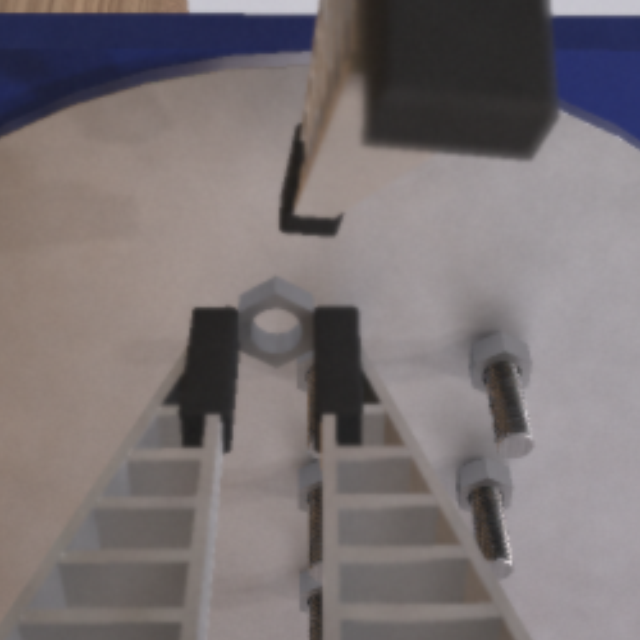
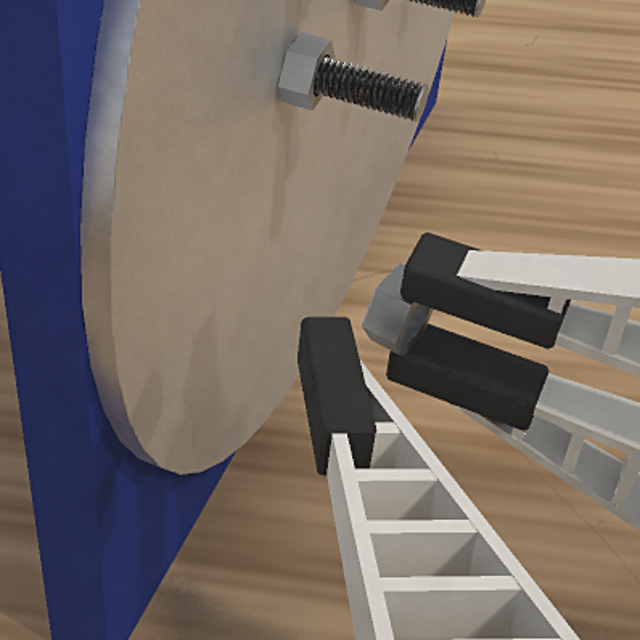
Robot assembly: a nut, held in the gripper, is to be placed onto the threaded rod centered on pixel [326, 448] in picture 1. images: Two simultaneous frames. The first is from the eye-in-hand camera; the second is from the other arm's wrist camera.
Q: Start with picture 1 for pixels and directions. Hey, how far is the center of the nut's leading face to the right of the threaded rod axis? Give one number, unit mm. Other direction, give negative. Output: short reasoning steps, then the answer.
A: Leading end at (276, 311), threaded rod at (326, 448)
Gap along the axis ≈ 6.8 mm
Pushed straight on, it lands at (278, 279)
Its miss has a component of 49.8 px to the left
Scale that way ≈ 6.83 px/mm
Offset = 49.8 / 6.83 = 7.3 mm
Answer: -7.3
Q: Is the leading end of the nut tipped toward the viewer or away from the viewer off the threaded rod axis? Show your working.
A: If it were straight, the nut would be seen about 41° from end-on
It's seen about 29° from end-on
Its back end leans 41 - 29 = 12° toward the viewer, so its leading end points away from the viewer
Answer: away
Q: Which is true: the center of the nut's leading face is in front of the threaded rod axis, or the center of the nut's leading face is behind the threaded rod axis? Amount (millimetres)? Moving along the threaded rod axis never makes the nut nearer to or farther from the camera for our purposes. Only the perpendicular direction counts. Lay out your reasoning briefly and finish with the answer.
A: Picture 1: leading end at (276, 311), threaded rod at (326, 448)
Picture 2: leading end at (383, 301), threaded rod at (422, 103)
Let g be the gap along the axis, d the offset away from picture 1's camera, and s the offset to the right in picture 1
s ≈ -7.3 mm
In picture 1 it looks -17.8 mm out along the axis: 0.74 g + 0.67 d + 0.02 s = -17.8
In picture 2 it looks 2.6 mm out along the axis: 0.98 g + 0.14 d - 0.1 s = 2.6
Solving: g = 6.7 mm, d = -33.8 mm
Answer: in front, 33.8 mm
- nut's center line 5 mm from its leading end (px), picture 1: (275, 331)
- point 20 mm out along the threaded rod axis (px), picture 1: (327, 556)
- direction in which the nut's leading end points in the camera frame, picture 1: [-0.04, -0.40, 0.92]
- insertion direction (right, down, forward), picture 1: [-0.03, -0.58, 0.82]
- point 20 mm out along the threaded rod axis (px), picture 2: (560, 141)
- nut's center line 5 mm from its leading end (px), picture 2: (417, 318)
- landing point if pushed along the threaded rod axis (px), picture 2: (334, 284)
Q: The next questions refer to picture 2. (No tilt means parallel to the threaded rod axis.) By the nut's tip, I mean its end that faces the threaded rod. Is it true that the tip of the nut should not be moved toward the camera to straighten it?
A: No
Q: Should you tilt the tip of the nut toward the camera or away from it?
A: toward
